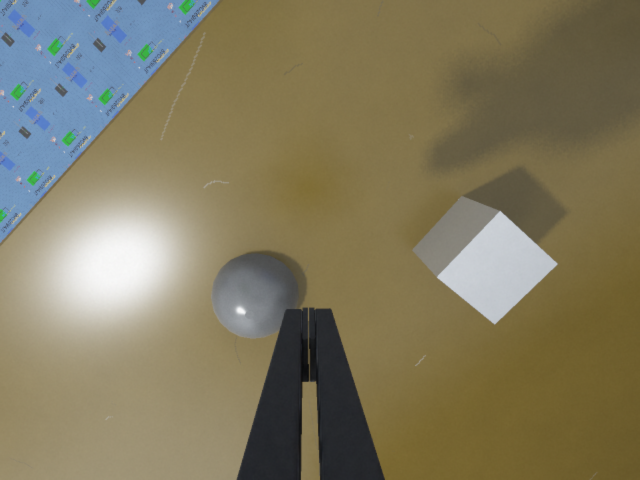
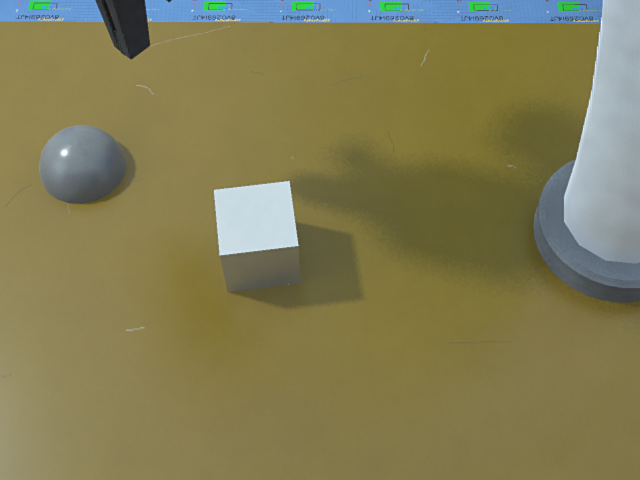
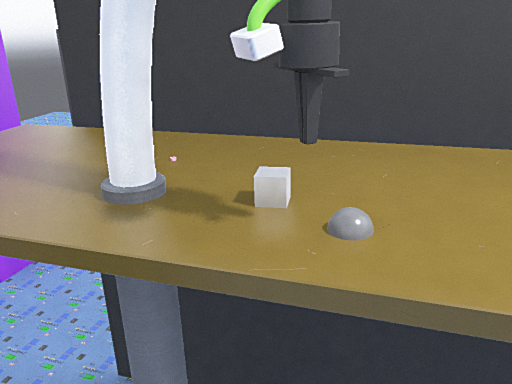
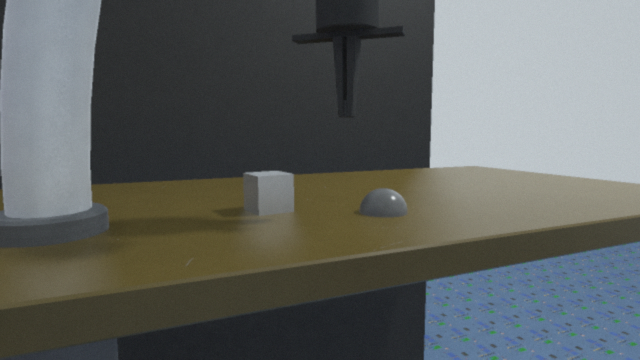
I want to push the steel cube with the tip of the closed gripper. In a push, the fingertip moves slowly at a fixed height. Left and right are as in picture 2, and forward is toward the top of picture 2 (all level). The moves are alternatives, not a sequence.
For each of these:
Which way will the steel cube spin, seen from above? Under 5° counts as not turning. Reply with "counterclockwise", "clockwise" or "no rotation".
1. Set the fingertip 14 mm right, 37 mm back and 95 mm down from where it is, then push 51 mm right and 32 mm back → clockwise
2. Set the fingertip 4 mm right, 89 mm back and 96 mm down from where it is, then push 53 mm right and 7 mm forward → counterclockwise
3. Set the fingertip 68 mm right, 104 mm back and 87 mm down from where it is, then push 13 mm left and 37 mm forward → clockwise
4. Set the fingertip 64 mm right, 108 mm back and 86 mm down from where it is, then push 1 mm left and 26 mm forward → no rotation
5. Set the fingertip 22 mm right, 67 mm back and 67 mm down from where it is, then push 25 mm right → no rotation
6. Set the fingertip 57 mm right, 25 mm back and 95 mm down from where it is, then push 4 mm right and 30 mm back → no rotation
